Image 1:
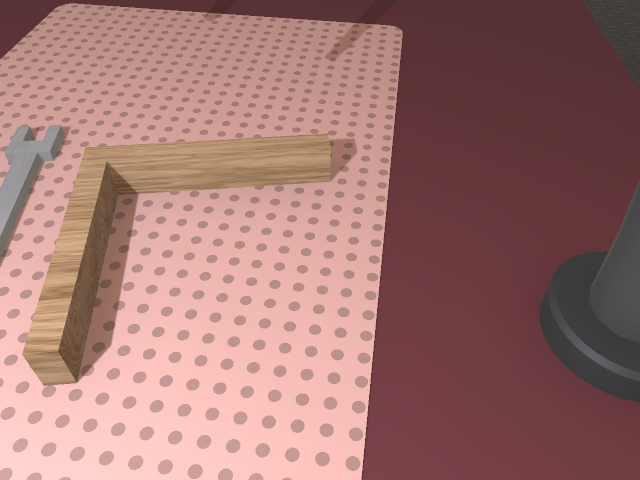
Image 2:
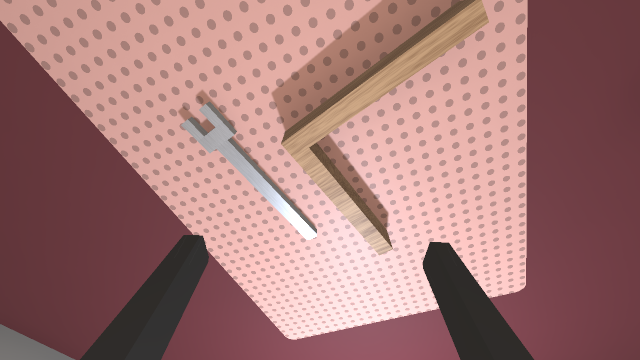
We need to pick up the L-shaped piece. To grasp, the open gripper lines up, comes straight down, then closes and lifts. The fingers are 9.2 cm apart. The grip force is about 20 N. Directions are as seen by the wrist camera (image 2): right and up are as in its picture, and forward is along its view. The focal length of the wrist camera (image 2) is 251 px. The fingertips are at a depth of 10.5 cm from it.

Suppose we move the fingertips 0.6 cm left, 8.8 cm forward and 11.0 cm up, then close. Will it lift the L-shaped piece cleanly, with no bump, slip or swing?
No

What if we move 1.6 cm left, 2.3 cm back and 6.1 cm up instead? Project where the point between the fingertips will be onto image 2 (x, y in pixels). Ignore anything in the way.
(264, 82)

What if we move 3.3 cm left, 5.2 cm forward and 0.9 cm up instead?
(264, 212)

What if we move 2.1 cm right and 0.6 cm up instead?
(367, 234)

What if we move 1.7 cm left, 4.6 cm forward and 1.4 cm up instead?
(289, 204)
